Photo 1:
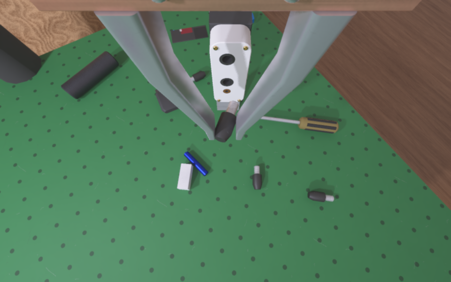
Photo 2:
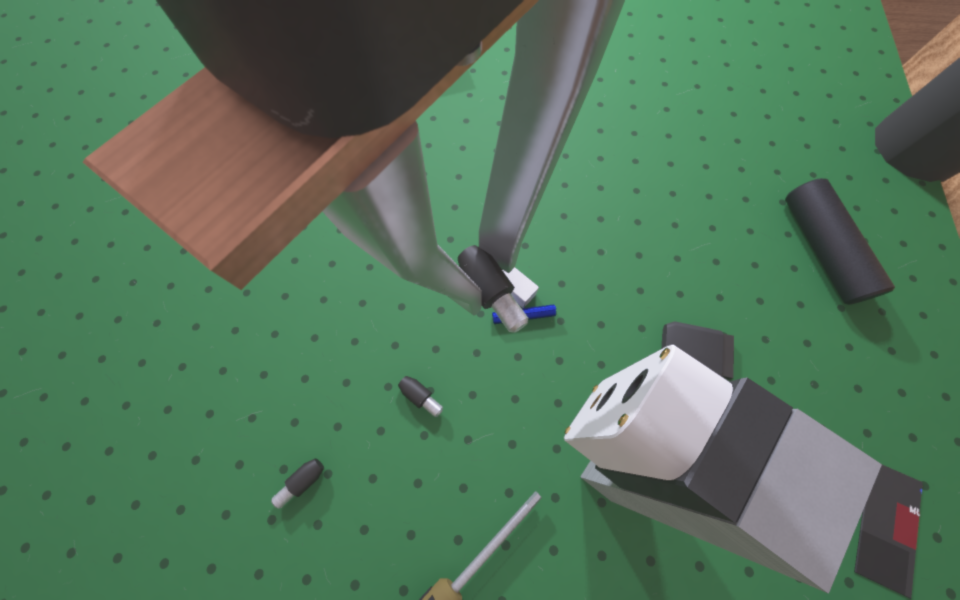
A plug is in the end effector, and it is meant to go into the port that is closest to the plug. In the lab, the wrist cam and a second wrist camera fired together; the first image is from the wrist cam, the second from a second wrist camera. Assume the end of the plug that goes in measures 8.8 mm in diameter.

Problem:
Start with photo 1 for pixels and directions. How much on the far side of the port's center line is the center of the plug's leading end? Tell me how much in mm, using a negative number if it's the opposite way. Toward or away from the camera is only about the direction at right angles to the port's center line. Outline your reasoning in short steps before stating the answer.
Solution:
Photo 1: tip at (234, 102), port at (227, 59)
Photo 2: tip at (520, 327), port at (634, 386)
Let g be the gap along the axis, d the offset away from photo 1's camera, and s the offset to the right in photo 1
s ≈ 6.1 mm
In photo 1 it looks 34.5 mm out along the axis: 0.74 g + 0.67 d - 0.01 s = 34.5
In photo 2 it looks 43.0 mm out along the axis: 0.98 g + 0.18 d - 0.07 s = 43.0
Solving: g = 43.7 mm, d = 3.3 mm
Final answer: +3.3

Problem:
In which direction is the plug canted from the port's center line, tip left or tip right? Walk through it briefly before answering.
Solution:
Tip at (234, 102)
30 mm back along its center line: (222, 133)
If it were straight, that would be at (234, 135)
The difference has a component of 12.0 px left
At about 1.23 px/mm, that's 12.0 / 1.23 = 9.8 mm
Its tail end leans asin(9.8 / 30) = 19° that way, so its tip points right
Final answer: right

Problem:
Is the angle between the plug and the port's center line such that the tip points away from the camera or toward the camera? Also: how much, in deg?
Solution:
away, 2°
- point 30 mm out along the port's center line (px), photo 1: (227, 87)
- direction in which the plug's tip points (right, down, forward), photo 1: [0.33, -0.89, 0.33]
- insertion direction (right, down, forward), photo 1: [0.00, -0.94, 0.33]
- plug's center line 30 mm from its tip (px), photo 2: (476, 265)
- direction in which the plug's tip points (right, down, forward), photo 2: [0.55, 0.79, -0.26]
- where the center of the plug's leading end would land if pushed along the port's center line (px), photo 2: (622, 401)
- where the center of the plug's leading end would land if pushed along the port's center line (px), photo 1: (233, 62)
